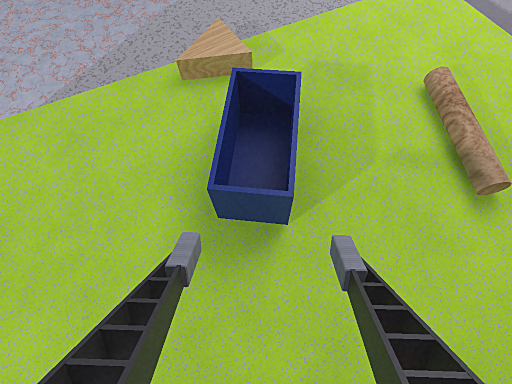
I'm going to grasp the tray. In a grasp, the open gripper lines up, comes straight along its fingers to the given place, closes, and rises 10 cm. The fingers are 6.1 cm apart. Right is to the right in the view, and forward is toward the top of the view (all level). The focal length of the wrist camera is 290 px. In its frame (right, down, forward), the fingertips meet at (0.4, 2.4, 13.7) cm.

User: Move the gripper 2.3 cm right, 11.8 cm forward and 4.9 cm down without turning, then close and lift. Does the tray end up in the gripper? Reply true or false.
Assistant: true

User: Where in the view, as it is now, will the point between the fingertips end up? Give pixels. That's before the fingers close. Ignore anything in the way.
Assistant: (291, 116)

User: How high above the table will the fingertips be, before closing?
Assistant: 4.9 cm

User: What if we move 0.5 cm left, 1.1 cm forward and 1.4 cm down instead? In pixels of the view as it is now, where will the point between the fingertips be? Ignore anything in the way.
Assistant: (255, 230)

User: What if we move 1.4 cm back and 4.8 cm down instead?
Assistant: (265, 288)

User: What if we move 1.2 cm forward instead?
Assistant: (264, 219)

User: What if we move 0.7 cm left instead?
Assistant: (250, 243)
